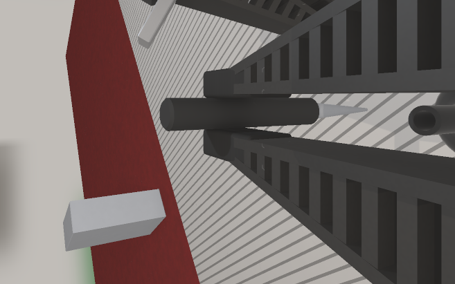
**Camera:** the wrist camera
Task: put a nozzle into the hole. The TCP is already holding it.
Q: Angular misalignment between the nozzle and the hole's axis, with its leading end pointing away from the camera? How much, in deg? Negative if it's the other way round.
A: -2.0
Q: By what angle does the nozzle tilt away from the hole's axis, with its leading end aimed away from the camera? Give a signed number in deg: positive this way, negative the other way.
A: -2.0
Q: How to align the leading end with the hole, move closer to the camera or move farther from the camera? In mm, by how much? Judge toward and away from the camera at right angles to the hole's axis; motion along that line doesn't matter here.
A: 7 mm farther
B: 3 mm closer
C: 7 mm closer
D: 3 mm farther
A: C
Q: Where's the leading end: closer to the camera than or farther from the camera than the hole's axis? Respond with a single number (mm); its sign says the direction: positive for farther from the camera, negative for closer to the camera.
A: 7
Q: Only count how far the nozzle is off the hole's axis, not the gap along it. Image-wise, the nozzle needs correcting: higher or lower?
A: Lower
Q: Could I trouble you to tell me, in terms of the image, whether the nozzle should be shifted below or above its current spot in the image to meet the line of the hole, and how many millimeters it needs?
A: Below, 6 mm
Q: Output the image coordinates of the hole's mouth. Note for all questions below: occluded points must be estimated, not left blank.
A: (424, 120)
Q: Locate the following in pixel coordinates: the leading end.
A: (366, 109)
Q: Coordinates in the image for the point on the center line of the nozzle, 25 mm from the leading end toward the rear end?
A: (326, 110)
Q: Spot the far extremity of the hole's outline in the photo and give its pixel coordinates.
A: (413, 120)
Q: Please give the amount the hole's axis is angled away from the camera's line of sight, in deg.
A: 26.8
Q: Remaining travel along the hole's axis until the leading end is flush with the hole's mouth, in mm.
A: 31 mm
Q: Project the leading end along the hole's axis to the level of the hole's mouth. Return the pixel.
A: (406, 108)
